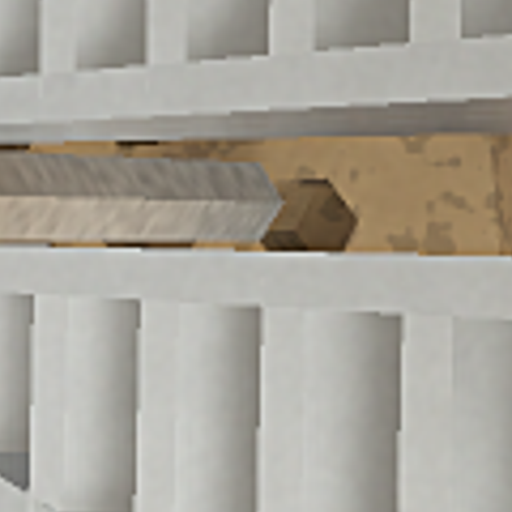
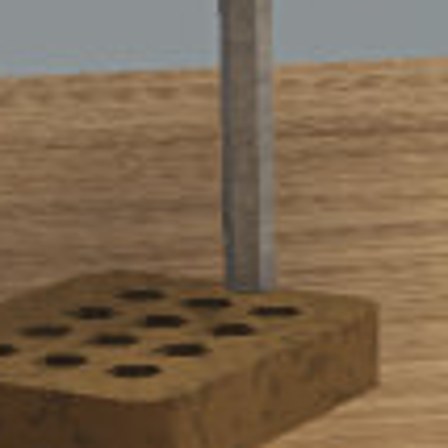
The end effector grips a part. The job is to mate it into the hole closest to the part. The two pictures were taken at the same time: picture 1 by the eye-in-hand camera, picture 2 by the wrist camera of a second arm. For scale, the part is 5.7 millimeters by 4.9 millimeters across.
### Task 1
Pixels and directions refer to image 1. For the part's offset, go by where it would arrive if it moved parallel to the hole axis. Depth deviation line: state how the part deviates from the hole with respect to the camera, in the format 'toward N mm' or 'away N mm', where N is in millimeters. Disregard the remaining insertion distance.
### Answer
away 2.8 mm
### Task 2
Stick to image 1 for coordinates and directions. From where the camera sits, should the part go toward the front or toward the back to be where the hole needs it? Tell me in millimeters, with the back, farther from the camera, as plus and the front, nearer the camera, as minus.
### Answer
-2.8 mm
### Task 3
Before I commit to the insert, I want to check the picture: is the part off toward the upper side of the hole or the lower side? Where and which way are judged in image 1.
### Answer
It's off toward the upper side in the picture.
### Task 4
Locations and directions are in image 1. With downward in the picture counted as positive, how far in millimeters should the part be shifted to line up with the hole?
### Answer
+1.2 mm
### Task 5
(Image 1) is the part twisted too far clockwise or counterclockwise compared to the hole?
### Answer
clockwise
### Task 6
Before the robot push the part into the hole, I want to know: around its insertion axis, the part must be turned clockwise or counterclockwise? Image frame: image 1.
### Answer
Counterclockwise
